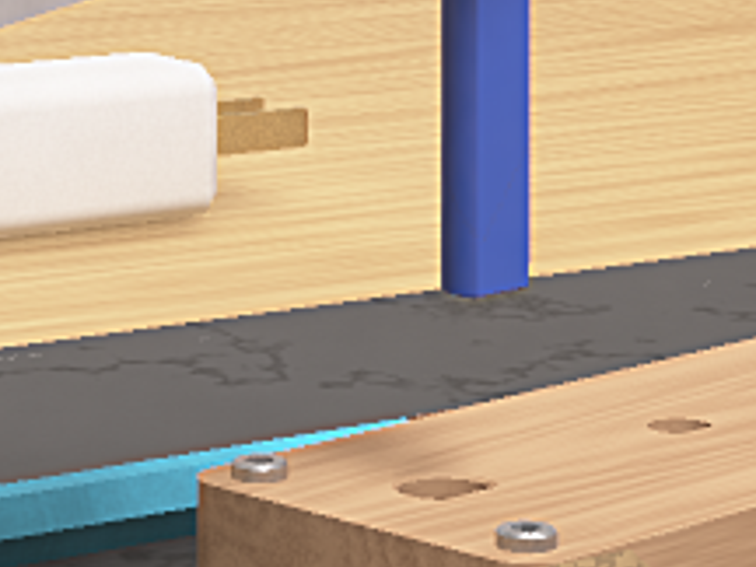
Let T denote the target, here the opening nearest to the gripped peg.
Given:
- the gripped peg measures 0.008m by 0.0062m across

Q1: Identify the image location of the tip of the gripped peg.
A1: [485, 290]
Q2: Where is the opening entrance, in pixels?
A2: [445, 486]
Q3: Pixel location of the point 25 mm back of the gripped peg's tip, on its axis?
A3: [486, 16]
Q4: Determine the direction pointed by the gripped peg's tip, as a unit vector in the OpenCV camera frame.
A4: [0.03, 0.98, 0.20]
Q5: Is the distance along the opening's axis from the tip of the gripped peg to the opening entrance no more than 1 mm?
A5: No
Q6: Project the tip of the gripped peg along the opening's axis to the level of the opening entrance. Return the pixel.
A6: [483, 498]
